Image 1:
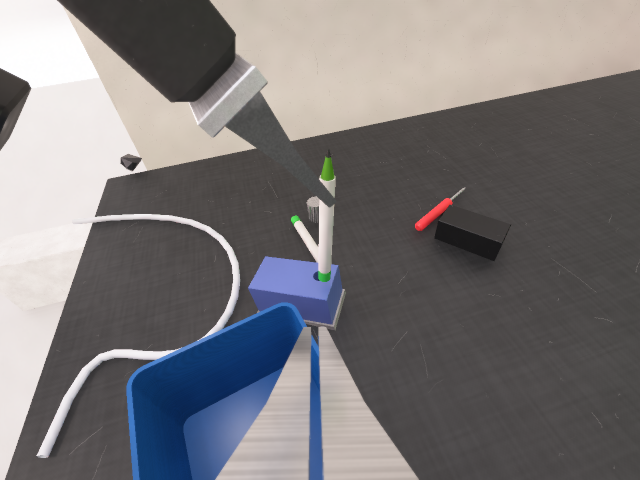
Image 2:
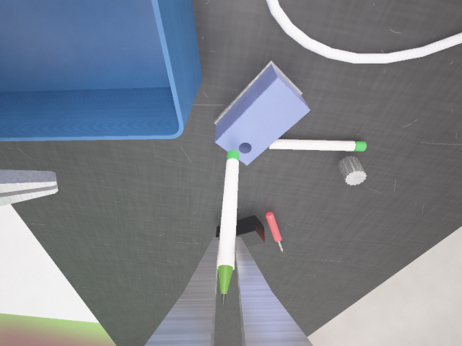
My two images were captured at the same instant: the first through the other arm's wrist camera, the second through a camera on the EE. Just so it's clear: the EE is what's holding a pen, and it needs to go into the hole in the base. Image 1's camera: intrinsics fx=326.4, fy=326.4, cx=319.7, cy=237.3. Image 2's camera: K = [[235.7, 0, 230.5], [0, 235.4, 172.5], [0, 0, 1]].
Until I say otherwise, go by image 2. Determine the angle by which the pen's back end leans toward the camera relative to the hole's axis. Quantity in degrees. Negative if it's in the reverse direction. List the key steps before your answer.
Leading end at [233, 153]
50 mm back along its center line: [229, 206]
If it were straight, that would be at [234, 198]
The difference has a component of 8.2 px away from the camera
At about 1.12 px/mm, that's 8.2 / 1.12 = 7.3 mm
Its back end leans asin(7.3 / 50) = 8° that way, so its leading end points toward the camera
Answer: -8
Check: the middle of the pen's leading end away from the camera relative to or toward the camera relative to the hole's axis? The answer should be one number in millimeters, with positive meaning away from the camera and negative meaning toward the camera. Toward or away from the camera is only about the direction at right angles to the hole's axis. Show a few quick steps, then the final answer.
Image 2: leading end at [233, 153], hole at [245, 148]
Image 1: leading end at [324, 278], hole at [319, 275]
Let g be the gap along the axis, d the offset away from image 2's camera, and s the offset to the right in image 2
s ≈ -9.6 mm
In image 2 it looks 3.1 mm out along the axis: 0.54 g + 0.84 d + 0.04 s = 3.1
In image 1 it looks 3.1 mm across the axis (right is positive): 0.95 d - 0.32 s = 3.1
Solving: g = 6.4 mm, d = 0.0 mm
Answer: 0.0
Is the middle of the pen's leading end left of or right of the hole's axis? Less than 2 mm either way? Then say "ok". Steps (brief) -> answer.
Leading end at [233, 153], hole at [245, 148]
Gap along the axis ≈ 6.3 mm
Pushed straight in, it lands at [233, 148]
Its miss has a component of 12.1 px left
Scale that way ≈ 1.25 px/mm
Offset = 12.1 / 1.25 = 9.7 mm
Answer: left
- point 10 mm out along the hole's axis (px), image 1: [317, 267]
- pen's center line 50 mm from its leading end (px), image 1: [326, 228]
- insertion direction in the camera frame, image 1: [0.15, 0.72, 0.67]
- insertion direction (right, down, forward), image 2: [0.00, -0.63, 0.78]
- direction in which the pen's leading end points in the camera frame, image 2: [0.05, -0.74, 0.67]
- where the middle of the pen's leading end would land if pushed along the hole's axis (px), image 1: [325, 283]
